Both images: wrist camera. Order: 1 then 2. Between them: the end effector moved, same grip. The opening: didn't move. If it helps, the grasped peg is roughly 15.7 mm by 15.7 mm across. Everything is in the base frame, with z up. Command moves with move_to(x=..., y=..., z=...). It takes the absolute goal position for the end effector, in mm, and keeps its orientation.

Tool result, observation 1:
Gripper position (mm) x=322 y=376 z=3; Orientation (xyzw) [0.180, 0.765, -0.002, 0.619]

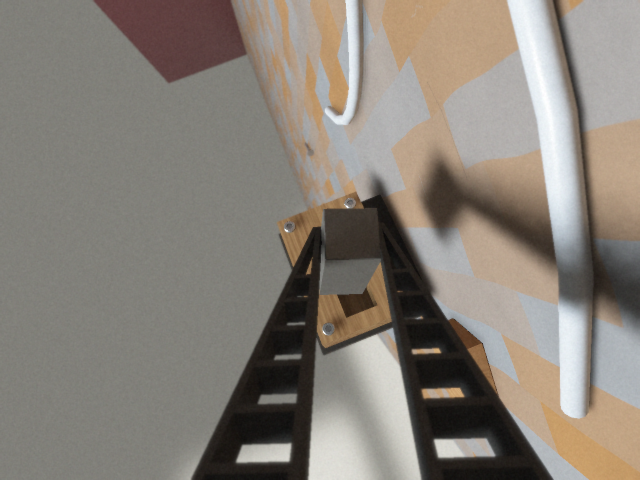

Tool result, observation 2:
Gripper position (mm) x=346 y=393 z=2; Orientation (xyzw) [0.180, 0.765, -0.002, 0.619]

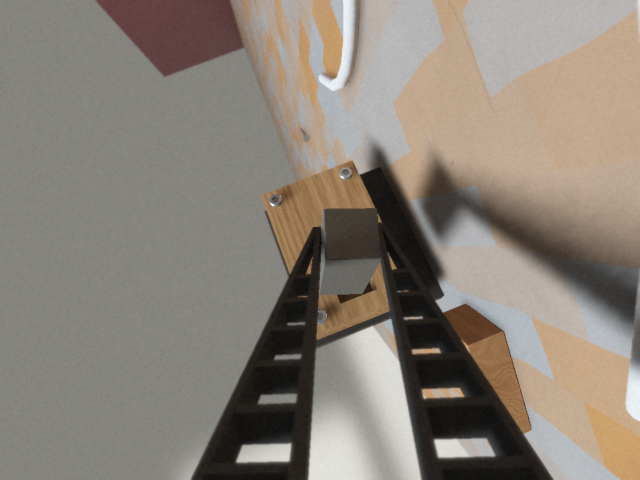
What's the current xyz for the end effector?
x=346 y=393 z=2
